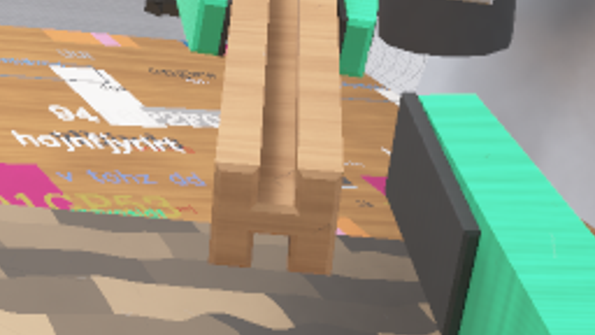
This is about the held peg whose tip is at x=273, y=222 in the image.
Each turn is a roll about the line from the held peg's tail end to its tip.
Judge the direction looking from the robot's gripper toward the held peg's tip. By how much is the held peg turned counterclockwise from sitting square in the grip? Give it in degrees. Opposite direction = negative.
-6

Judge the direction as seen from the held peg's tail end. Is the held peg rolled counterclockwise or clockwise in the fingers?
Clockwise

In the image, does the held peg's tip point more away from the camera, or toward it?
Toward

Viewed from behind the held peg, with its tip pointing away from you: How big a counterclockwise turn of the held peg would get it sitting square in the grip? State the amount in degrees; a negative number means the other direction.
6
